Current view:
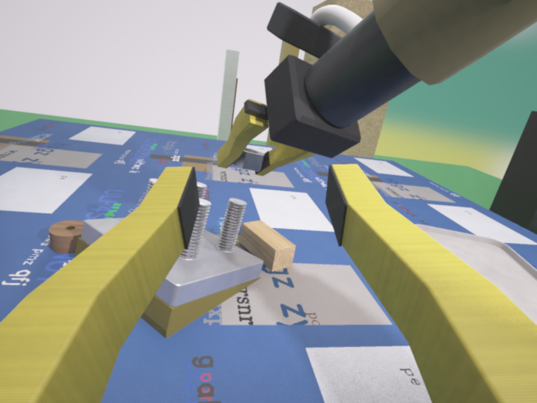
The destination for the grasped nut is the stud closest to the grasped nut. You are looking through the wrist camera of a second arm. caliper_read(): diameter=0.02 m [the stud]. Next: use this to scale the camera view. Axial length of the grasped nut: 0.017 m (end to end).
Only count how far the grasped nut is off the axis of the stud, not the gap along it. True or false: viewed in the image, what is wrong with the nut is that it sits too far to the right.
False
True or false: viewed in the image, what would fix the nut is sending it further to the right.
True
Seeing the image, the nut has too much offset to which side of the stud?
The left
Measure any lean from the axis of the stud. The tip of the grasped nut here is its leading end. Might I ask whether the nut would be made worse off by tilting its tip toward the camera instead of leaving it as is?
No
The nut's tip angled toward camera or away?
away
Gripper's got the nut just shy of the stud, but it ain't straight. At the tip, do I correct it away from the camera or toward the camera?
Toward
